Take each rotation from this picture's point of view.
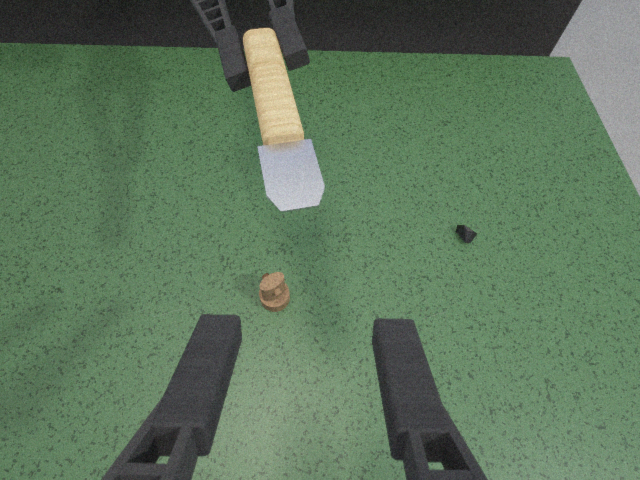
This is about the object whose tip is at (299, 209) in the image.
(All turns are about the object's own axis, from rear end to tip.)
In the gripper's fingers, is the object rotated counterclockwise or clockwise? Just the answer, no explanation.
Clockwise
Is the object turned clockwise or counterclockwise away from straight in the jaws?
Clockwise
